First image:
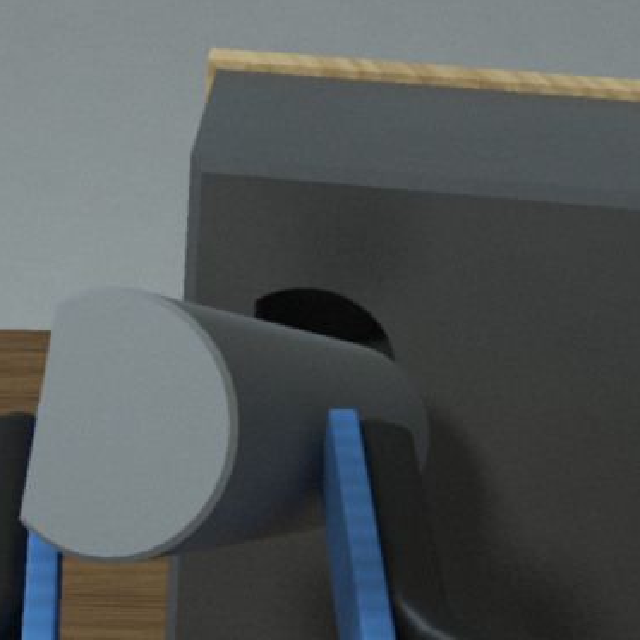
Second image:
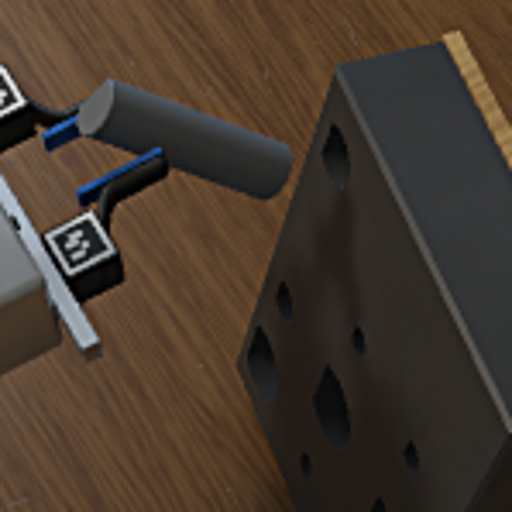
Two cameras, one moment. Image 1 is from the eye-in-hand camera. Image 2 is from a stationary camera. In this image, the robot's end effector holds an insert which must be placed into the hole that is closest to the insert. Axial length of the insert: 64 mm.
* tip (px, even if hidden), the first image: [341, 432]
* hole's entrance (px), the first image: [305, 368]
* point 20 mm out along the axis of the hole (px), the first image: [299, 456]
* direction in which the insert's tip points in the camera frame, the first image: [0.39, 0.18, 0.90]
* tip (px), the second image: [273, 171]
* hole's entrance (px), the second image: [335, 154]
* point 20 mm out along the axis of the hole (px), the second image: [273, 168]
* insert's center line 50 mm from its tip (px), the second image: [135, 120]
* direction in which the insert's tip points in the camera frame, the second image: [0.88, 0.26, 0.39]
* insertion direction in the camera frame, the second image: [0.96, -0.23, 0.14]
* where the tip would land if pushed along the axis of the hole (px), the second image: [343, 155]
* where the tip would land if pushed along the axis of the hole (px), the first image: [343, 335]
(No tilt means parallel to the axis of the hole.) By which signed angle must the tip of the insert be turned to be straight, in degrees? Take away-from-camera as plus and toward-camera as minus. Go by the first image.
-29°
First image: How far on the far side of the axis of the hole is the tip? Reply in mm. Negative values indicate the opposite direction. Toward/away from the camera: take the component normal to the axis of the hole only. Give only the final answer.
-4.6
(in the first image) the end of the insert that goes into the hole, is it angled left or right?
right
